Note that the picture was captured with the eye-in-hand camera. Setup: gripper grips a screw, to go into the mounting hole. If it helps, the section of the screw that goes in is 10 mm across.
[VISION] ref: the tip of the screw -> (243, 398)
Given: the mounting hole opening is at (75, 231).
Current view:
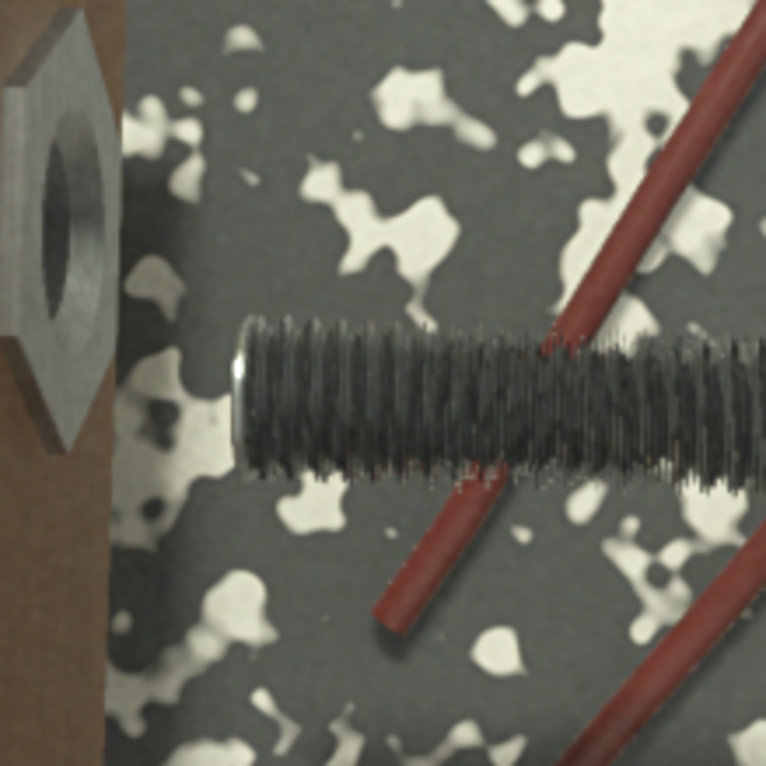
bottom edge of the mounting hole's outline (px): (73, 327)
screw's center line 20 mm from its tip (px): (585, 409)
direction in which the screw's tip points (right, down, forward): [-1.00, -0.03, 0.03]
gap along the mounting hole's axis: 8.9 mm
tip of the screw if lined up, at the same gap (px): (233, 236)
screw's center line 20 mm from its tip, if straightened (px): (585, 409)
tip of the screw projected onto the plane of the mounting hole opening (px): (92, 393)
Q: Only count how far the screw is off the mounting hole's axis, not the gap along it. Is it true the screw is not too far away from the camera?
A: No
